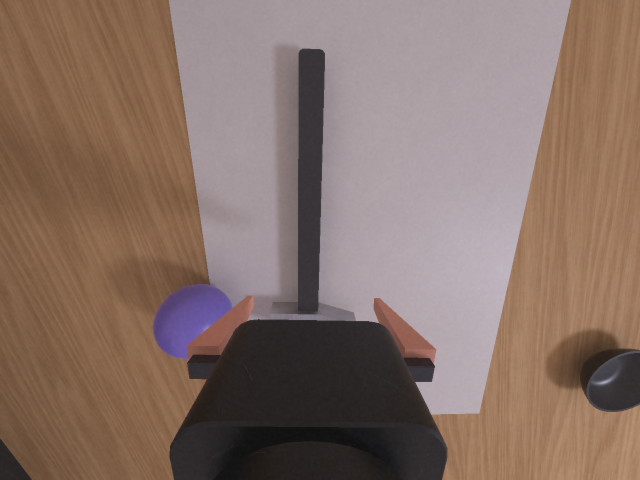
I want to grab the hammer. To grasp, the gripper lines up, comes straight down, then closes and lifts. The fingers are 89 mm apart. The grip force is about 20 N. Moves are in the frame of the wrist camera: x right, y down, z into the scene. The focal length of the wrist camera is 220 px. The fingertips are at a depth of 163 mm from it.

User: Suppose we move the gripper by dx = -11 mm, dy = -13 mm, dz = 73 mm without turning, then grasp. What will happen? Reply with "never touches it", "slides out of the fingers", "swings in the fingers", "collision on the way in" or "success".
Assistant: never touches it

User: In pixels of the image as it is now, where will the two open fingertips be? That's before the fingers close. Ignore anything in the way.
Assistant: (264, 269) and (347, 271)

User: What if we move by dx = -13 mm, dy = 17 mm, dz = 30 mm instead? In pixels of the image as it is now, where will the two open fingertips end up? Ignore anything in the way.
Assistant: (249, 310) and (350, 312)

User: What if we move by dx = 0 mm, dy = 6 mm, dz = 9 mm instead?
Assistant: (257, 305) and (371, 307)

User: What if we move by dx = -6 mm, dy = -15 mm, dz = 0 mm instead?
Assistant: (245, 280) and (365, 282)

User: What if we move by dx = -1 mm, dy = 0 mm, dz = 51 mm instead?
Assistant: (268, 286) and (360, 287)
